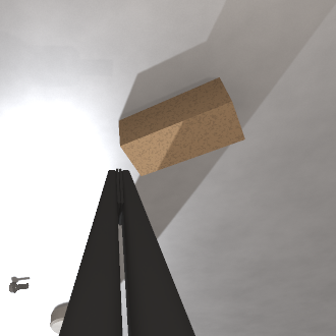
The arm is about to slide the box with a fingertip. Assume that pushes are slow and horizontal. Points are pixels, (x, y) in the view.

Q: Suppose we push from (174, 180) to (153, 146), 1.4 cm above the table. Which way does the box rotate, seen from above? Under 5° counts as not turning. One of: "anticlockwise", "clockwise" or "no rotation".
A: clockwise
